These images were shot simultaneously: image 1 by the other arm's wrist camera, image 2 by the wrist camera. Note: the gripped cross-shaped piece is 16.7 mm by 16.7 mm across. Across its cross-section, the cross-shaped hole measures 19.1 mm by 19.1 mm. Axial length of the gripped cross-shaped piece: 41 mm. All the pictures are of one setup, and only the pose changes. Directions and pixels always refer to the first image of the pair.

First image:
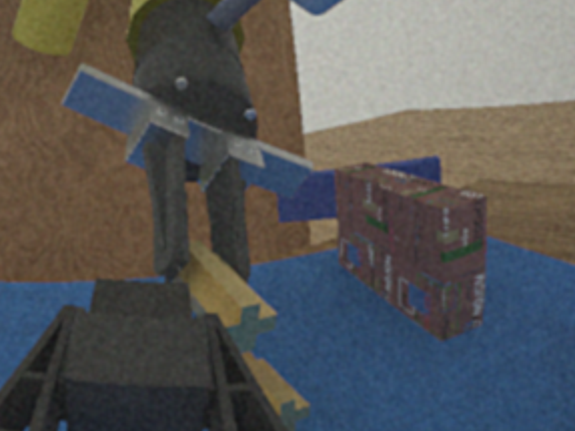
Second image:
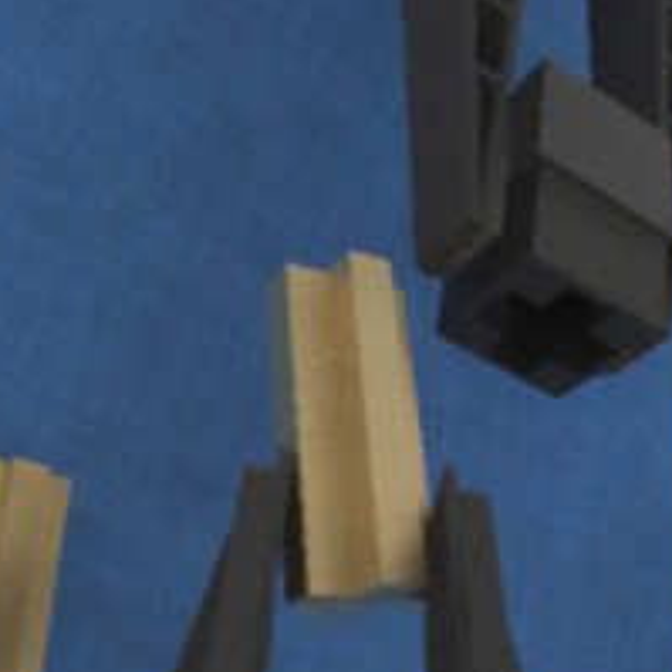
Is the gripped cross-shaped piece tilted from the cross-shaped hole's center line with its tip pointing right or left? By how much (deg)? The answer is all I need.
right, 19 deg
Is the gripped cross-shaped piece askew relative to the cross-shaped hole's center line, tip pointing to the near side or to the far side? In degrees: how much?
far side, 2 deg
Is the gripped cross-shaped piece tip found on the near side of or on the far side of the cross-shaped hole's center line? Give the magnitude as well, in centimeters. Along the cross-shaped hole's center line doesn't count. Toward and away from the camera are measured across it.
far side, 1.18 cm
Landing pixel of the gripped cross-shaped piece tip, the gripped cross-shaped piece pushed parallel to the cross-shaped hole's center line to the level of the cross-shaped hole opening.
(250, 337)

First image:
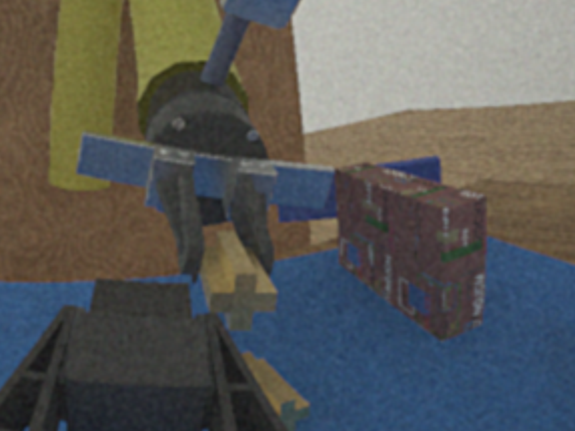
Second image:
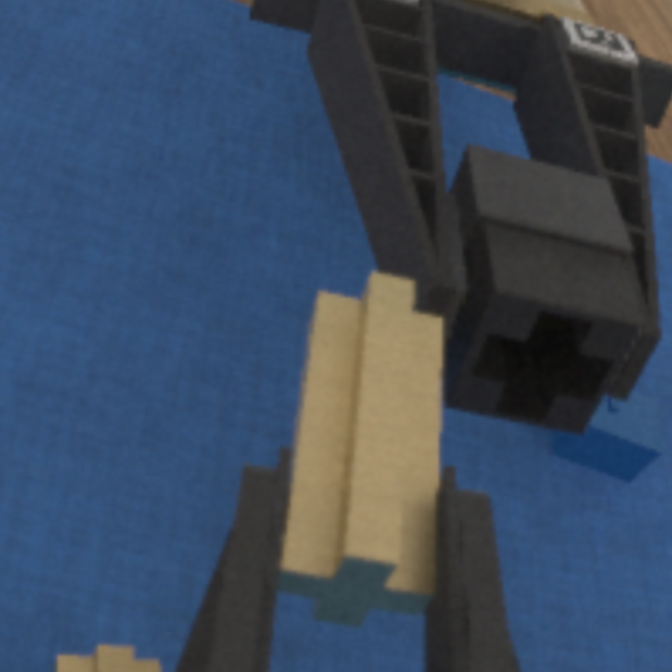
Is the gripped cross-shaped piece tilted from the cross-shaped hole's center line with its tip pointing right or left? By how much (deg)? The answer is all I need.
right, 1 deg
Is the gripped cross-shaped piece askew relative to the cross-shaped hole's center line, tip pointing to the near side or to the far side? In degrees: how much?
near side, 11 deg
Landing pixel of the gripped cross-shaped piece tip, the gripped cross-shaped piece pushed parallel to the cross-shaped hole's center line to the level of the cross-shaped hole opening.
(244, 306)

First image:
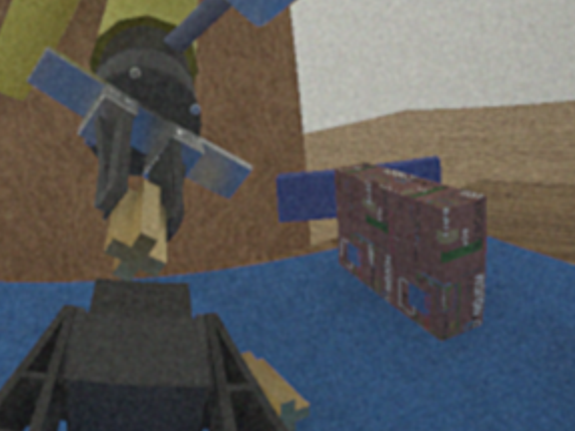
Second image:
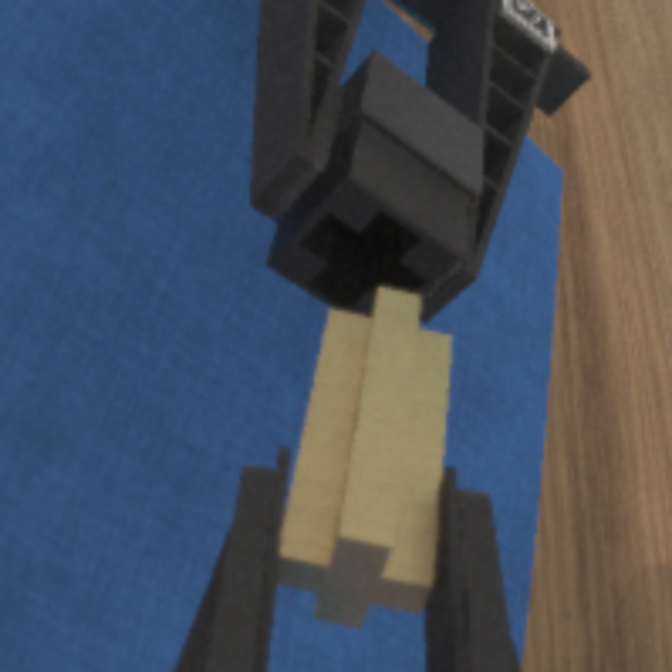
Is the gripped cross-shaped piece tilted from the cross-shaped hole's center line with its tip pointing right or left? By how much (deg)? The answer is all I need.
0 deg
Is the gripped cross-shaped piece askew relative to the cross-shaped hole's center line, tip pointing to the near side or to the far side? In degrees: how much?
0 deg
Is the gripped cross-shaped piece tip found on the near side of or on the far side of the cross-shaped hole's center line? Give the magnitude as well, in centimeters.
near side, 0.57 cm
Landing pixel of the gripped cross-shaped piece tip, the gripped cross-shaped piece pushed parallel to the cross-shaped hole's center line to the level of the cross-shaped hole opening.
(131, 296)
